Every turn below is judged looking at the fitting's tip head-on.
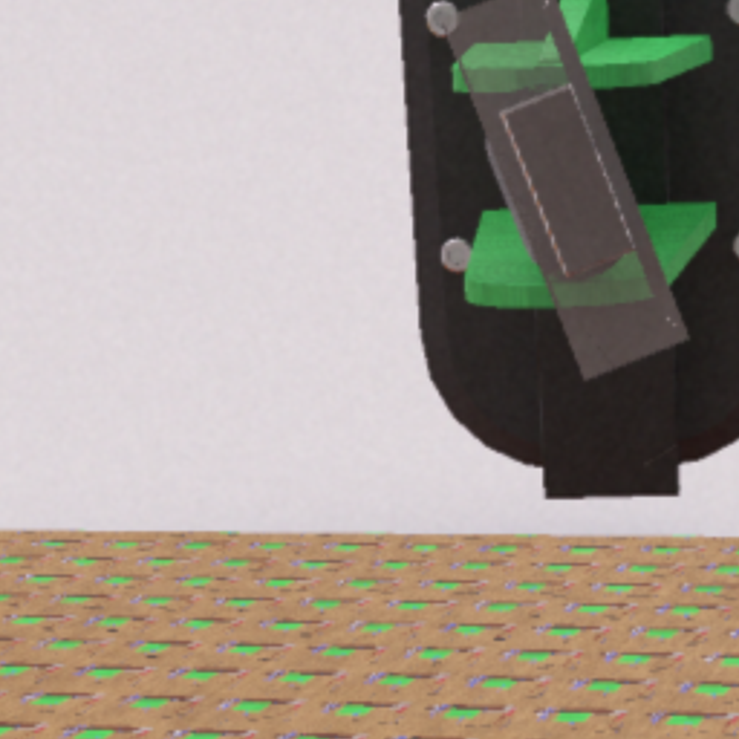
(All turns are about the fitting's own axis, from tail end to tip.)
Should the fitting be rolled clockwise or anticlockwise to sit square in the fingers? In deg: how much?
Clockwise, 19°

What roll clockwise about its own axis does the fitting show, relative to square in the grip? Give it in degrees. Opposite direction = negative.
-19
